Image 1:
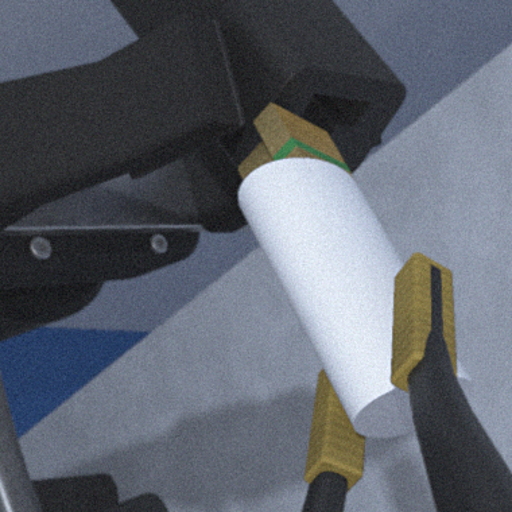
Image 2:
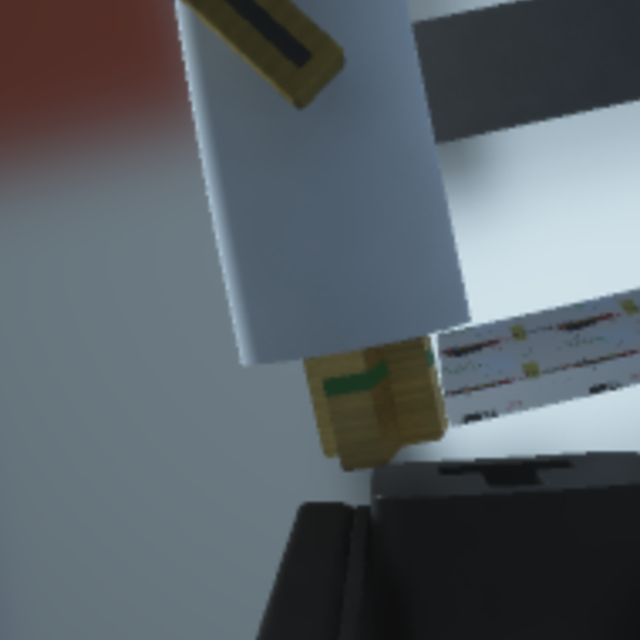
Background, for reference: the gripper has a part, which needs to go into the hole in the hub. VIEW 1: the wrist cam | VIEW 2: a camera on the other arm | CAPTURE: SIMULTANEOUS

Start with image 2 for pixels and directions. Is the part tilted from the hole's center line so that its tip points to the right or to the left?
Right

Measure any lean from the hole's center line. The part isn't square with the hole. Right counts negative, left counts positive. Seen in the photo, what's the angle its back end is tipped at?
9°

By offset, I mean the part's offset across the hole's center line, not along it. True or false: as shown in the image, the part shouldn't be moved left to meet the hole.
True

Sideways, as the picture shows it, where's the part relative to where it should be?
Too far left

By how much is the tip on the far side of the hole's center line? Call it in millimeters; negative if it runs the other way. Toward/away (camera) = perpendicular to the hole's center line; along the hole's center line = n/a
-1.8

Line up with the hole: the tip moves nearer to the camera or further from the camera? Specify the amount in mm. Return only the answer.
1.8 mm further

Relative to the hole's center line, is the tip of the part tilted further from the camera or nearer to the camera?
Further

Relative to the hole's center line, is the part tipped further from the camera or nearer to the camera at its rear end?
Nearer

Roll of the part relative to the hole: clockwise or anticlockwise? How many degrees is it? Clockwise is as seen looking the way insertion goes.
12° clockwise
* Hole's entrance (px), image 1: (323, 132)
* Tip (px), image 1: (272, 144)
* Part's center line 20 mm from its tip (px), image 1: (318, 228)
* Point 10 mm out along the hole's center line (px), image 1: (352, 168)
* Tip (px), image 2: (378, 454)
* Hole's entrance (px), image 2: (511, 473)
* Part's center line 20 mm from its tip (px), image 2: (343, 286)
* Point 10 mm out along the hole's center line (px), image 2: (507, 390)
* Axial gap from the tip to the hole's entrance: 3.2 mm
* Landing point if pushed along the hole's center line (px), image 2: (380, 481)
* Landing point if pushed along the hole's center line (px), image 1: (262, 131)
